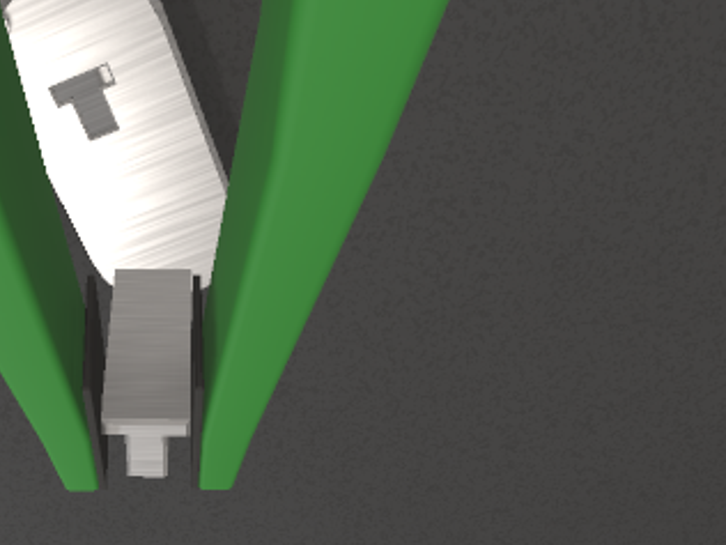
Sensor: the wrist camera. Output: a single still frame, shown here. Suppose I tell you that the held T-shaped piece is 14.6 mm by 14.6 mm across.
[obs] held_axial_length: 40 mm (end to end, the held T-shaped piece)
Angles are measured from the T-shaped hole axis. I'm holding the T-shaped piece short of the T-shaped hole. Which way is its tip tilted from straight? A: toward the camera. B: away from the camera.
A

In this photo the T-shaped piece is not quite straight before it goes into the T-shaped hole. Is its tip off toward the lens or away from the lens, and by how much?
Toward the lens, 8.3°
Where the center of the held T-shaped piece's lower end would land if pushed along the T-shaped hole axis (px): [156, 145]
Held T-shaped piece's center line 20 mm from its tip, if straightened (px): [153, 355]
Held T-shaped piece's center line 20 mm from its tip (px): [150, 367]

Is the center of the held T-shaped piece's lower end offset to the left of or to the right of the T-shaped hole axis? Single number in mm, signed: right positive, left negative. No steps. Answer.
+17.6

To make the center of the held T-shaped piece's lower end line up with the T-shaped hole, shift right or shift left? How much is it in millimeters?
Left, 17.6 mm

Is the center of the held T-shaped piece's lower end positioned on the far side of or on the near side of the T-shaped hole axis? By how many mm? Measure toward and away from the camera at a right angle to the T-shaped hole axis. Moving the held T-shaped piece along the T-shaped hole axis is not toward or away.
Far side, 7.9 mm

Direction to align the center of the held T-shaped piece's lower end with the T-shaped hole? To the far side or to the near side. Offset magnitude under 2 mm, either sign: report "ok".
Near side
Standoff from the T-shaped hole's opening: 75.3 mm

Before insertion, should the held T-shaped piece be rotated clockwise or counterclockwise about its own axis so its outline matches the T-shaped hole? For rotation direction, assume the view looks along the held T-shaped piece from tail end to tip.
Counterclockwise
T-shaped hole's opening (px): [91, 106]
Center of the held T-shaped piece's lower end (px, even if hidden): [154, 296]
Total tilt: 8.3°
